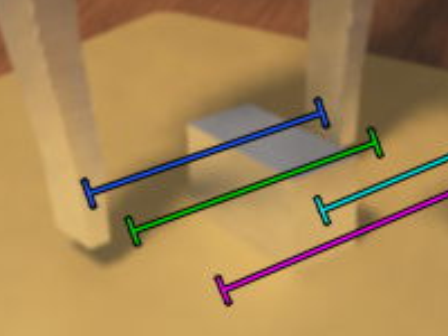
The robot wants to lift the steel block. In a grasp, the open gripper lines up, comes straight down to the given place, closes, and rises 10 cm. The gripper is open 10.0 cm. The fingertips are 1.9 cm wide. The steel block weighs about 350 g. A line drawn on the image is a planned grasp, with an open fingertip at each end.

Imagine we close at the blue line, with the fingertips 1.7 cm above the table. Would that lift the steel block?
Yes.
